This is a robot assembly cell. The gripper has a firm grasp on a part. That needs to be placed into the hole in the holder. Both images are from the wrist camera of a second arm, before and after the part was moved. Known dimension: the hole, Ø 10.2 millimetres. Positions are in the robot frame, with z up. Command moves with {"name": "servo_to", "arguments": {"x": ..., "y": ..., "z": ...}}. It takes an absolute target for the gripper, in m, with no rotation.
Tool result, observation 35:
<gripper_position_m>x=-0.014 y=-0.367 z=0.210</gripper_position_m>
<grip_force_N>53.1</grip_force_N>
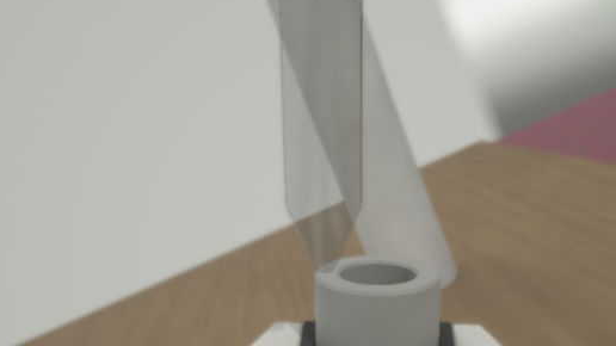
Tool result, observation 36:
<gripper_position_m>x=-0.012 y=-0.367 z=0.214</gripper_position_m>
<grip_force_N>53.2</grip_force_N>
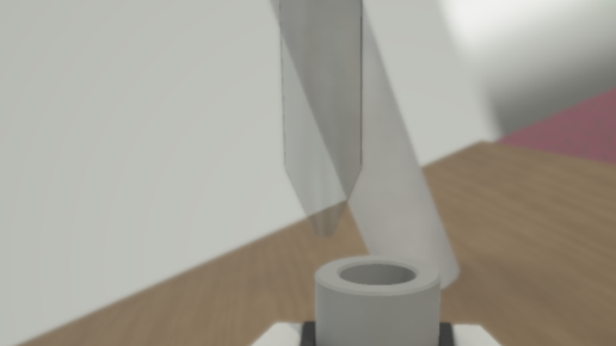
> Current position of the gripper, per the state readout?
x=-0.012 y=-0.367 z=0.214
